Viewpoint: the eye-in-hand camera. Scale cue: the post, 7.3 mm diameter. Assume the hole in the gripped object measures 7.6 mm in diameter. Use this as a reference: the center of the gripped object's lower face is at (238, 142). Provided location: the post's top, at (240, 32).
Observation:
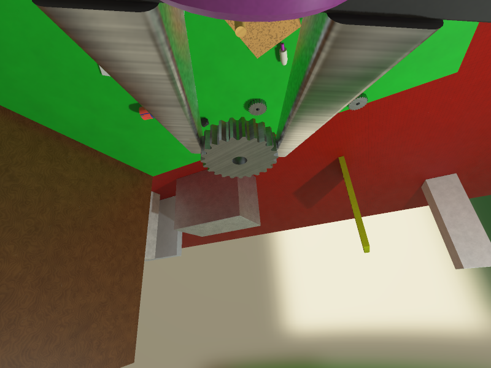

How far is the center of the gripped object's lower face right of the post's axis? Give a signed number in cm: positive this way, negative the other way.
-0.7
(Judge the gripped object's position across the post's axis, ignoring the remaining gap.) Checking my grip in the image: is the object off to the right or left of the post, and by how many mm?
Left, 7 mm
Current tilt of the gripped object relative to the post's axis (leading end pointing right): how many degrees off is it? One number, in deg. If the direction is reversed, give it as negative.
1.1
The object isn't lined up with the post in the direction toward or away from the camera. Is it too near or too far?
Too far
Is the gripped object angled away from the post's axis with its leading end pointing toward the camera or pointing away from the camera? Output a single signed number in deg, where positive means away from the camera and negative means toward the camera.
1.8
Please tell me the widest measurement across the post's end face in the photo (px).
11 px
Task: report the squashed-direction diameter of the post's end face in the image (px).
11 px
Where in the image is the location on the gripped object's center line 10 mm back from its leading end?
(239, 159)
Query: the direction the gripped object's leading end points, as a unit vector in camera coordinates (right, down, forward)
[-0.05, -0.90, 0.43]
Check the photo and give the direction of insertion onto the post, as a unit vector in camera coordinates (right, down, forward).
[-0.07, -0.91, 0.41]
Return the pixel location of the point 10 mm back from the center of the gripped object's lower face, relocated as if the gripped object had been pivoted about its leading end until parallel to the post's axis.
(240, 159)
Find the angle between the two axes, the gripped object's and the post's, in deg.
2.1 degrees
